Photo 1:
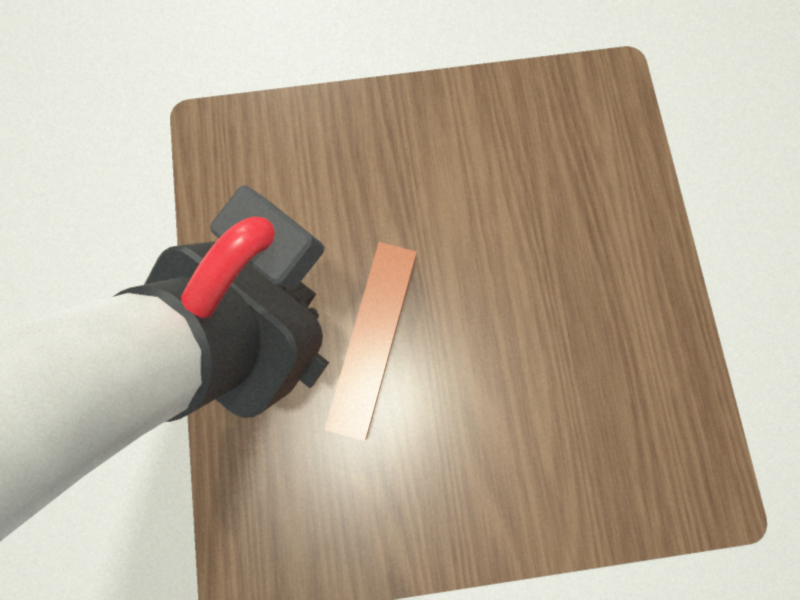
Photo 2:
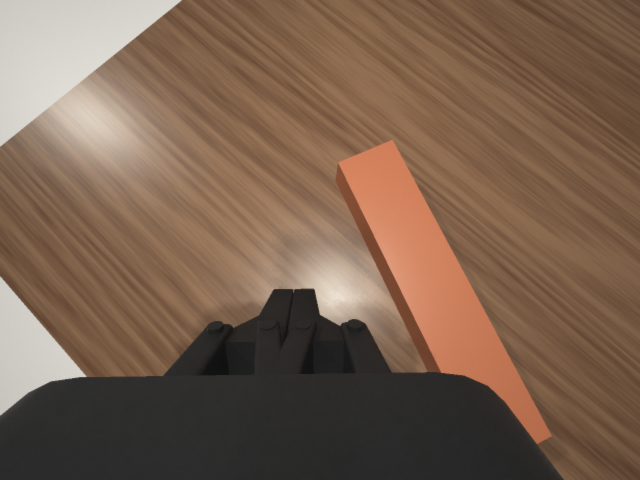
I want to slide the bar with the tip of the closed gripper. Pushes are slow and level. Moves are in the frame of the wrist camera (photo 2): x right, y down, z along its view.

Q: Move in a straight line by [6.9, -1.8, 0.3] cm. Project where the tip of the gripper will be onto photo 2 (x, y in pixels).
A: [462, 270]

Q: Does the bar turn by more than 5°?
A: Yes.
